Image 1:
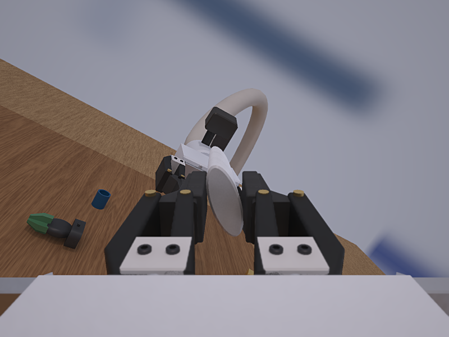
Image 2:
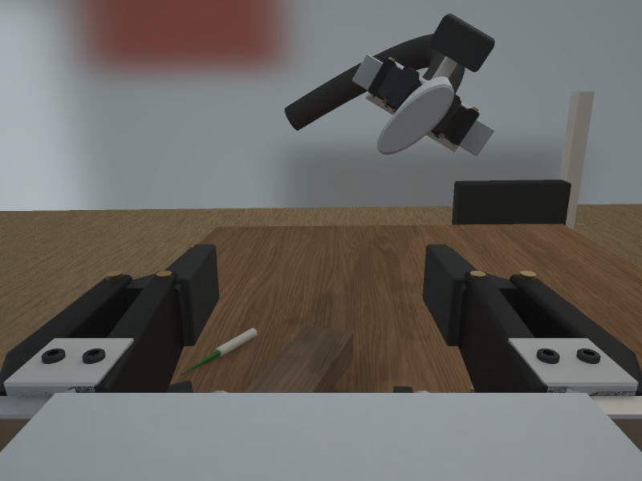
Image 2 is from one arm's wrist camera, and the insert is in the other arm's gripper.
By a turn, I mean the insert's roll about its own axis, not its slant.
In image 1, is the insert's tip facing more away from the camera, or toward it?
Away

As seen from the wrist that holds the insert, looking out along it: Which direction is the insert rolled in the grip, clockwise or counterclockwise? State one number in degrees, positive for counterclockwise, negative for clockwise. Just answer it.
18
